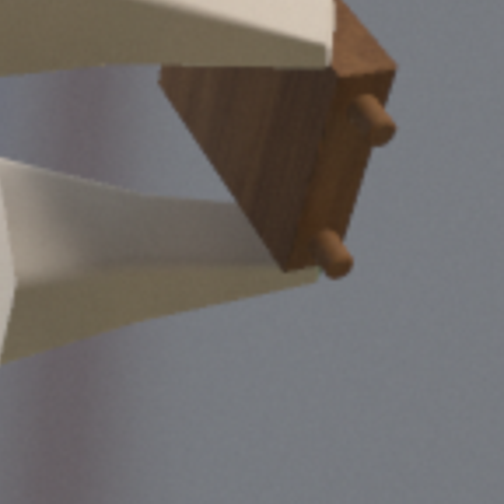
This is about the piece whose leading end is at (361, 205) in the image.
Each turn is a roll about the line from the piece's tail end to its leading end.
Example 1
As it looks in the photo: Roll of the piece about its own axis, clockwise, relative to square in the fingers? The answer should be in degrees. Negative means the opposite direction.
+11.3

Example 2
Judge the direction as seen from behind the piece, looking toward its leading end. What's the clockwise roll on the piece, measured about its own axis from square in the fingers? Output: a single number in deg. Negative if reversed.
-11.3

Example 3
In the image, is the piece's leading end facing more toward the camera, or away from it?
Toward

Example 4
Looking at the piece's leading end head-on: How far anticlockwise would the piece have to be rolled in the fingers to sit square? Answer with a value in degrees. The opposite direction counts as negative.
+11.3
